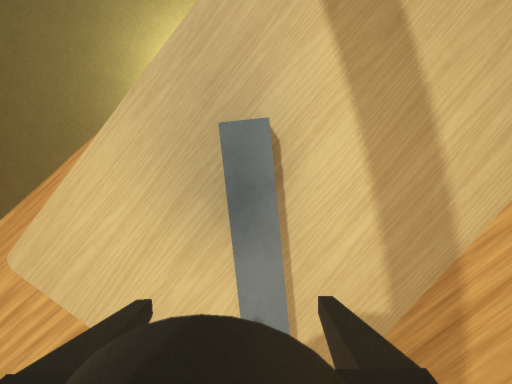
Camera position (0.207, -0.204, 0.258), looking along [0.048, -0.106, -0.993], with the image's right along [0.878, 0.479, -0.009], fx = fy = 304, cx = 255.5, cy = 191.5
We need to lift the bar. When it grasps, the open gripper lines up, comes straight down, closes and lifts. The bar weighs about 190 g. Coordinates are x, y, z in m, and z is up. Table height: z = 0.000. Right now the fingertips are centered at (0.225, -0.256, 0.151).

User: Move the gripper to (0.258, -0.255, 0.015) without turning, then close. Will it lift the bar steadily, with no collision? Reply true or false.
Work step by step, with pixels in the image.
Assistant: Open fingertips: (246, 242) and (320, 240)
Their height above the table: 0.015 m
Way in: a finger hits the bar at (240, 250).
Answer: false

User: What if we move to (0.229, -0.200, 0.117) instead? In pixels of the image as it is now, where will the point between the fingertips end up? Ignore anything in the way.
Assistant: (304, 172)

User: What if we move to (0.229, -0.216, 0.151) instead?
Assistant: (295, 217)

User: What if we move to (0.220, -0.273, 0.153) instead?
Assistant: (200, 340)

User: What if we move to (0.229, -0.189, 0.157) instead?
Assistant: (339, 150)
